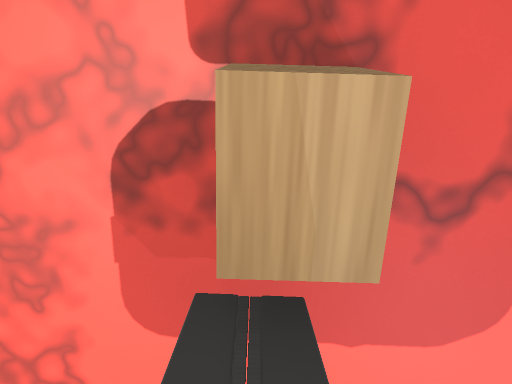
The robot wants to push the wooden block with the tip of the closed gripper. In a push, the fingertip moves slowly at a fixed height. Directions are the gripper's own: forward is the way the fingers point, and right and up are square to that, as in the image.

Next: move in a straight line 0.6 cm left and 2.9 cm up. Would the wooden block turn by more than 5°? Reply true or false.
true

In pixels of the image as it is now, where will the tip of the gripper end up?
[222, 212]

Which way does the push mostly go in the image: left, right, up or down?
up

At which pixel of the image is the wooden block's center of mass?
[295, 158]
